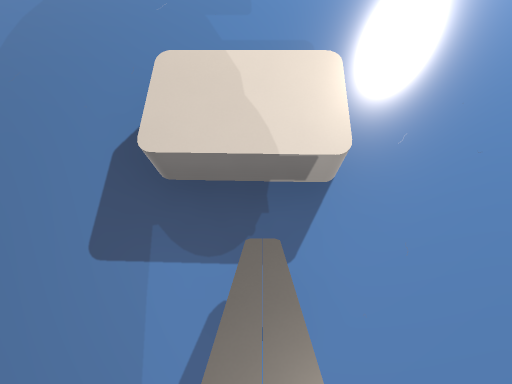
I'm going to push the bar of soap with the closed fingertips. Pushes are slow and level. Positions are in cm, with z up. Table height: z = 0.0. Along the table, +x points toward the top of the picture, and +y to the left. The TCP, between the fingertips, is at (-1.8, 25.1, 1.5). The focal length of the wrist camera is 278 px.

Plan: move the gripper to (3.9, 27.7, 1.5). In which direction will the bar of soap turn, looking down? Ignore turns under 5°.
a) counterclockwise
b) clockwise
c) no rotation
b

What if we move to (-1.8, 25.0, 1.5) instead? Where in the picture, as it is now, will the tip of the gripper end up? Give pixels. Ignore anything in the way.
(266, 242)
